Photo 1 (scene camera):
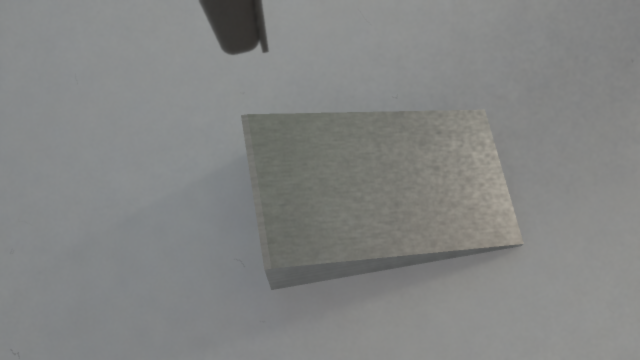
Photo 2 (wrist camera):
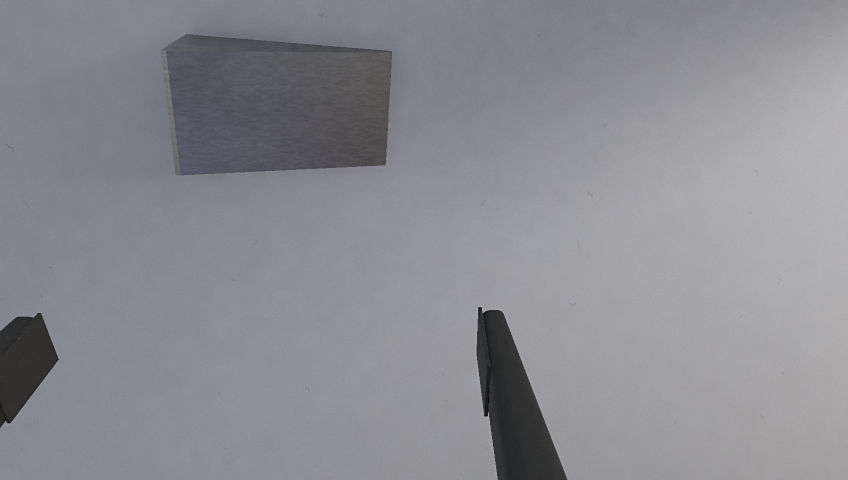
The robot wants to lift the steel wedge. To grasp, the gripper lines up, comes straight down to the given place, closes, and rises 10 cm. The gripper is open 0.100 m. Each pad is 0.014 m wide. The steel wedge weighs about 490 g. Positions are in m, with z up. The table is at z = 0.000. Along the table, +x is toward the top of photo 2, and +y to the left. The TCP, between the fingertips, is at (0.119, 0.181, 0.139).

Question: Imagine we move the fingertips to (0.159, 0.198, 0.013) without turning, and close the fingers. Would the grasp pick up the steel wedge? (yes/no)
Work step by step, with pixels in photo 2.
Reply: Open fingertips: (144, 44) and (409, 41)
Their height above the table: 0.013 m
Way in: clear.
The fingers overlap it by 0.015 m from their tips.
They meet a corner or a slope.
That's too steep for friction to hold.
Answer: no
